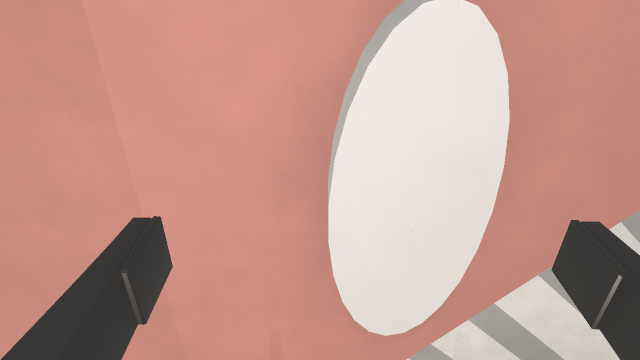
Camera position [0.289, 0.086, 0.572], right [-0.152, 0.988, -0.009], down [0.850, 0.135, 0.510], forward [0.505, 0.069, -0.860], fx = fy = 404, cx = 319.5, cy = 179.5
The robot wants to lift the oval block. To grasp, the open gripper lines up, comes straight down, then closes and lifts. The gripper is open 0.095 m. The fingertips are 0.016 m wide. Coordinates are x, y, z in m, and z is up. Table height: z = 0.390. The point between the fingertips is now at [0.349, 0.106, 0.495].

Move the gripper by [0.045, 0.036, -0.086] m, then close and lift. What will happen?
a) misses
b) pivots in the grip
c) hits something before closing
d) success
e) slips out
d
